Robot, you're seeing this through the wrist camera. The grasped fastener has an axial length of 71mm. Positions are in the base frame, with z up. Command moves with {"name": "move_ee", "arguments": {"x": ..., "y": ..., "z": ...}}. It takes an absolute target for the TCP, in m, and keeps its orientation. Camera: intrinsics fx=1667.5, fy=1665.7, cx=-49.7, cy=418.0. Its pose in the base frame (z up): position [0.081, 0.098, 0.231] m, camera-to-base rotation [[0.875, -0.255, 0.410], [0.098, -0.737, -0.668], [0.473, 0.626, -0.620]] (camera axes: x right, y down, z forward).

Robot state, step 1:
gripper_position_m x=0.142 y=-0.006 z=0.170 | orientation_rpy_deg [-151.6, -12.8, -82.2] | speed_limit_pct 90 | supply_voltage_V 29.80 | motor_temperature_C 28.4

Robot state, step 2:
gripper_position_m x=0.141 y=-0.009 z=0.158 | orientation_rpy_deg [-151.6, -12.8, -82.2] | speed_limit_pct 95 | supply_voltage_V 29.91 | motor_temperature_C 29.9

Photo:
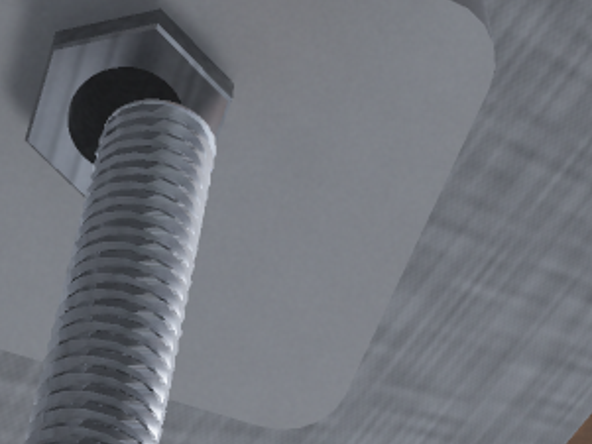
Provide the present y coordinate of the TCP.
-0.009
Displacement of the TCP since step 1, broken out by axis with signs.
x=-0.001 y=-0.003 z=-0.012
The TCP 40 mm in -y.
{"name": "move_ee", "arguments": {"x": 0.141, "y": -0.049, "z": 0.158}}
